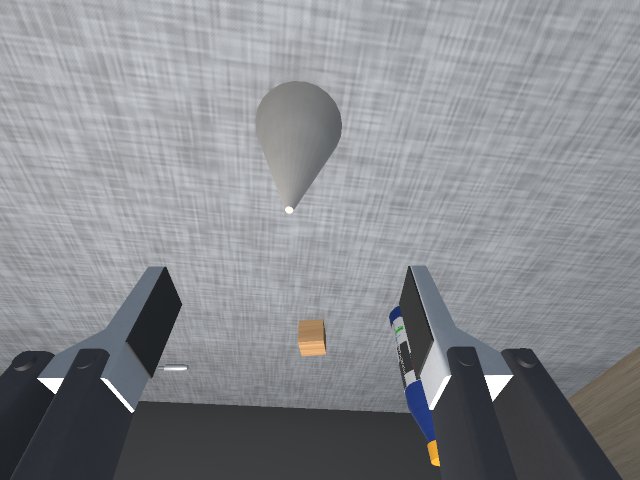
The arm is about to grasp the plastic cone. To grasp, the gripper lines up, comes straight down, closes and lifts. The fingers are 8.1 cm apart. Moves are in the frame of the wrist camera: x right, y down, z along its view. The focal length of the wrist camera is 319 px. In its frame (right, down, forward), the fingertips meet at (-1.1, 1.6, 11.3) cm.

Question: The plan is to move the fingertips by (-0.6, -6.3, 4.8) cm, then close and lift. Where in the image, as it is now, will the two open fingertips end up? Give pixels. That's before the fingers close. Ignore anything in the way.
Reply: (206, 147) and (367, 147)

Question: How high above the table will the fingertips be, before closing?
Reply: 9.3 cm

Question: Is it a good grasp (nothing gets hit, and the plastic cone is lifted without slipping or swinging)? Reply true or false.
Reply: false

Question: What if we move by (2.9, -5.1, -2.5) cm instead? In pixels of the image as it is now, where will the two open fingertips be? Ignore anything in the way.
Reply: (239, 116) and (530, 116)

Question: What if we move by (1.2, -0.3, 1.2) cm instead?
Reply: (219, 273) and (426, 273)

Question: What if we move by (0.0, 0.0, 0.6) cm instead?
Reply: (182, 284) and (398, 283)

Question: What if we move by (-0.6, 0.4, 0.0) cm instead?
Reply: (158, 298) and (387, 297)
